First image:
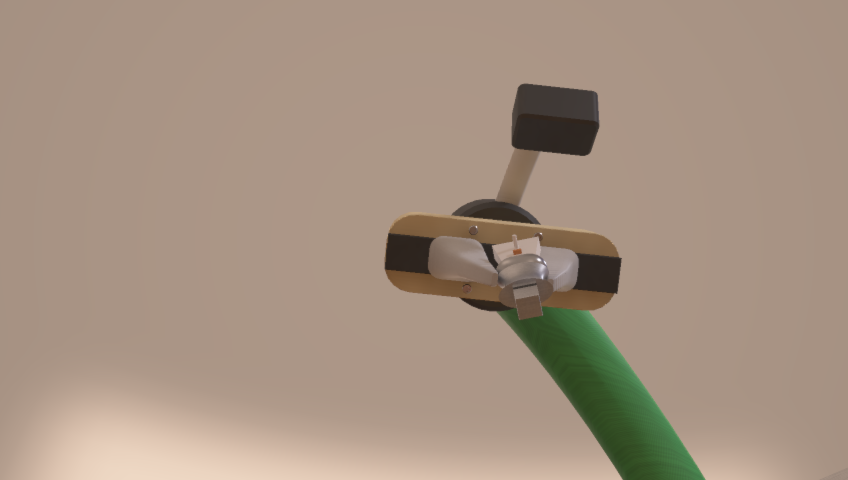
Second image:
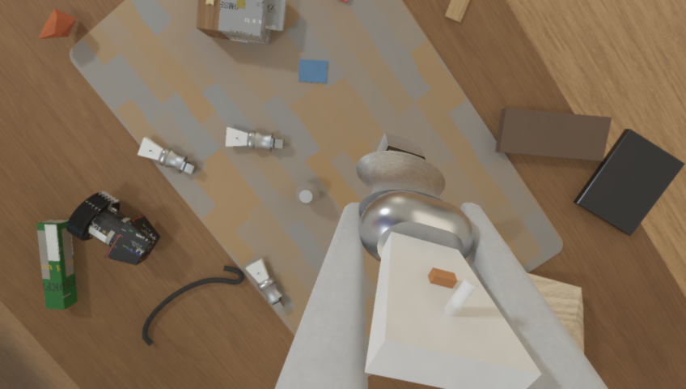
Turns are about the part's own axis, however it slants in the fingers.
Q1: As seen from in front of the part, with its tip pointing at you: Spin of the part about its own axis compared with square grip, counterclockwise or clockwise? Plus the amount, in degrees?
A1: 19° counterclockwise
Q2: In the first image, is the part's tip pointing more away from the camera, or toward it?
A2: Toward
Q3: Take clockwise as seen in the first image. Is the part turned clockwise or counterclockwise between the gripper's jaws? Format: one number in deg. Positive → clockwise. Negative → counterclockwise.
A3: -19
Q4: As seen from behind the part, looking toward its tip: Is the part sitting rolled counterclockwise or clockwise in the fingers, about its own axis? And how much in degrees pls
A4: 19° clockwise
